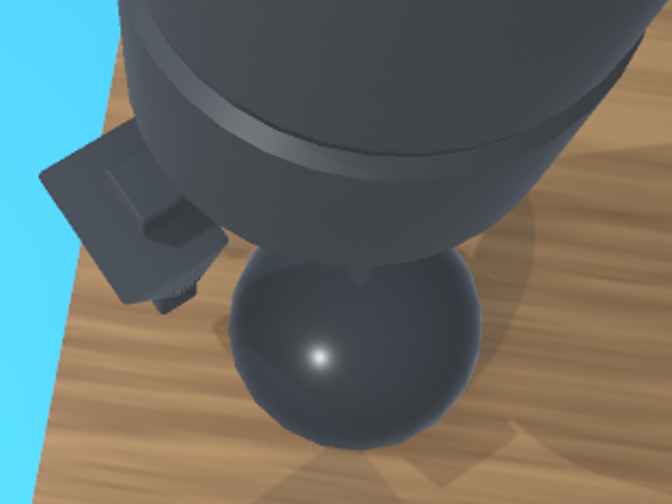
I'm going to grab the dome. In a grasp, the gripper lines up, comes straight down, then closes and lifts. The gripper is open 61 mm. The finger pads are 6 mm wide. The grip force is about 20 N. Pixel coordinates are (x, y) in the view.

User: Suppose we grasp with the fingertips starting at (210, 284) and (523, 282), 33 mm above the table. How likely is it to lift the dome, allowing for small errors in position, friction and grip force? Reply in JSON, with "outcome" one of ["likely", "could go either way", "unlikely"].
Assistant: {"outcome": "unlikely"}
